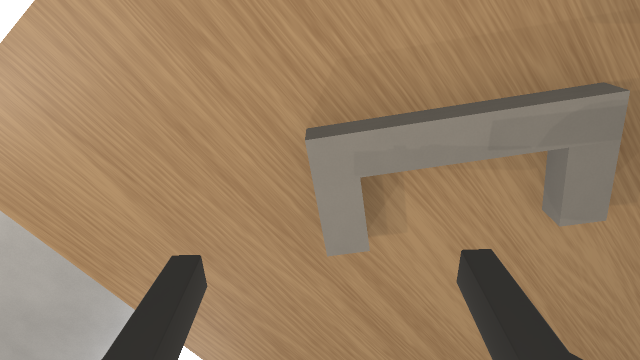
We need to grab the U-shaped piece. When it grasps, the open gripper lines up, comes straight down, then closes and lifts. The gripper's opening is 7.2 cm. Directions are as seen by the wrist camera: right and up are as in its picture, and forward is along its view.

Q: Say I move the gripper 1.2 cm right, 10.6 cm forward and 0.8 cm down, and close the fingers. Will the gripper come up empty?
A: No

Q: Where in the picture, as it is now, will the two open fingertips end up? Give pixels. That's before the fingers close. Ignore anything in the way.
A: (282, 240) and (411, 237)
